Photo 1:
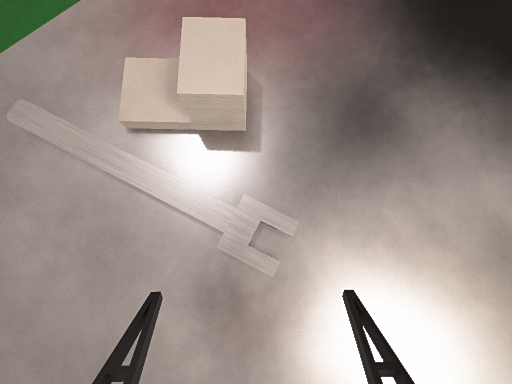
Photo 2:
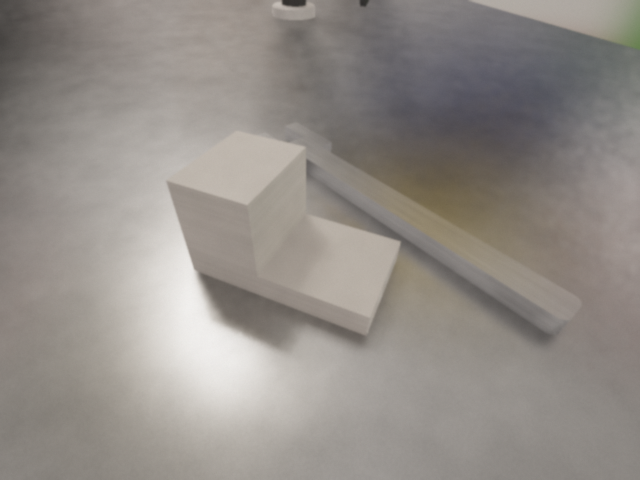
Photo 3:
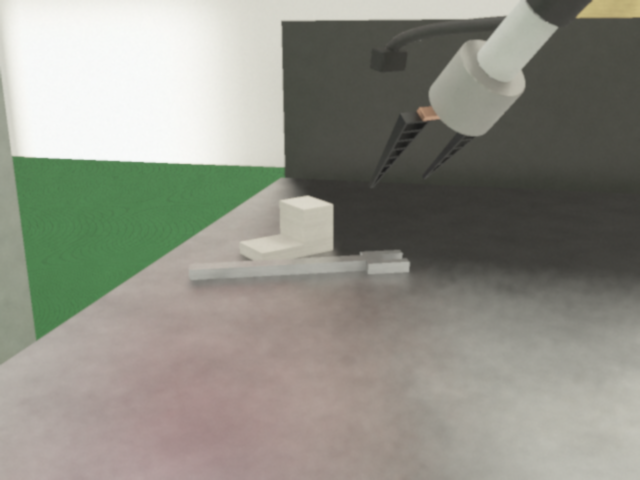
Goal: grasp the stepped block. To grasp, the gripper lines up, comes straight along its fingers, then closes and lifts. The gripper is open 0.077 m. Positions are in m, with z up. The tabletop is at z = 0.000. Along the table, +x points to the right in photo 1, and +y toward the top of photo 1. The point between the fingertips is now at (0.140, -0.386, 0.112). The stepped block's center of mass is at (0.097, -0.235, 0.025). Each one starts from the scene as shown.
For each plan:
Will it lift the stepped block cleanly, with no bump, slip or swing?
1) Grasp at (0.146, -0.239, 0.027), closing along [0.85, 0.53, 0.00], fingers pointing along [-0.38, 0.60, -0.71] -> No
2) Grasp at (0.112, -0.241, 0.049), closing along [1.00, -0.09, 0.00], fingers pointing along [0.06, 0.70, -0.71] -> Yes
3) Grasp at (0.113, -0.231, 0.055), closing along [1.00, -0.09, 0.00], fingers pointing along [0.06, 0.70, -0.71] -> Yes
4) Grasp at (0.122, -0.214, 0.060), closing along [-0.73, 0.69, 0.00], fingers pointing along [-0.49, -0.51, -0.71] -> No
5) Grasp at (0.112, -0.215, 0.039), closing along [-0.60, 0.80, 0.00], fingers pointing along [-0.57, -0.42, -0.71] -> No
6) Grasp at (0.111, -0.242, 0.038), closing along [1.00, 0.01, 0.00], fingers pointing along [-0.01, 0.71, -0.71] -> Yes
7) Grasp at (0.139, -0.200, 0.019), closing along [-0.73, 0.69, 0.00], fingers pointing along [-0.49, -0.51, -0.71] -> No
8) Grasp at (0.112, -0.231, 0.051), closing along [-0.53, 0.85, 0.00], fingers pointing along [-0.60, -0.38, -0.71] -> No
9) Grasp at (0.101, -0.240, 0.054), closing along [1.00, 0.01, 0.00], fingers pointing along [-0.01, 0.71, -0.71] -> Yes
